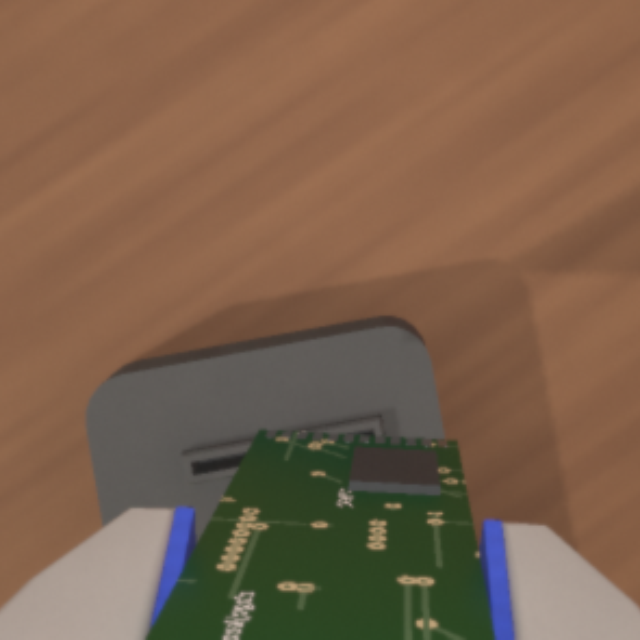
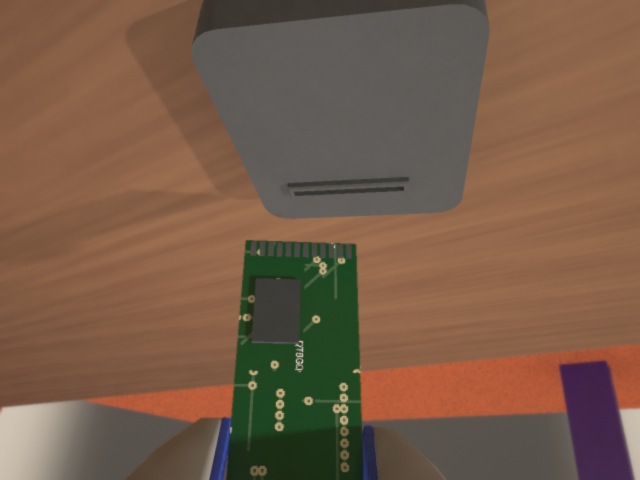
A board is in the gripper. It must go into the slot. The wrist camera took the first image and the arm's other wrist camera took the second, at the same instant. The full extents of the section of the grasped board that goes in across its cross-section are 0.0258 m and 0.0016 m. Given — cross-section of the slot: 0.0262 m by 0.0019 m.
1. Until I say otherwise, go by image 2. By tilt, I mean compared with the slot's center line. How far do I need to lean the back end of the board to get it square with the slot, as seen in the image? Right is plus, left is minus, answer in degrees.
-2°
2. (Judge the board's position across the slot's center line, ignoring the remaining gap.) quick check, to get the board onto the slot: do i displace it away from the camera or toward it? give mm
toward the camera, 4.7 mm
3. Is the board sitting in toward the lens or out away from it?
out
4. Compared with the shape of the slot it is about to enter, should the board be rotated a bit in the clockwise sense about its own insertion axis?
No
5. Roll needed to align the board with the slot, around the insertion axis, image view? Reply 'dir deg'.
ccw 13
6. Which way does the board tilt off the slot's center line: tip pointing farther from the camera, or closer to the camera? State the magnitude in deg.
1° closer
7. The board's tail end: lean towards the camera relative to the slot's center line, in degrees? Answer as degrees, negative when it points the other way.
-1
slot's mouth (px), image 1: (283, 451)
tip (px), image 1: (357, 440)
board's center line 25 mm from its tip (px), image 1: (347, 499)
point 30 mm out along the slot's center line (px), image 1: (265, 524)
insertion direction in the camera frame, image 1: [-0.03, 0.03, 1.00]
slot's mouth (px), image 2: (348, 191)
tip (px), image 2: (301, 243)
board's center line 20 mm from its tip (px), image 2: (299, 325)
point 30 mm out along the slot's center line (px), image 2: (344, 311)
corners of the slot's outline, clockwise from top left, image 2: (293, 191), (403, 186), (403, 190), (295, 196)
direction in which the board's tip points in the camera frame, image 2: [0.00, -0.89, 0.46]
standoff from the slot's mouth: 12.0 mm
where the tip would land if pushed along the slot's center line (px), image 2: (304, 199)
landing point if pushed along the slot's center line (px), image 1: (357, 418)
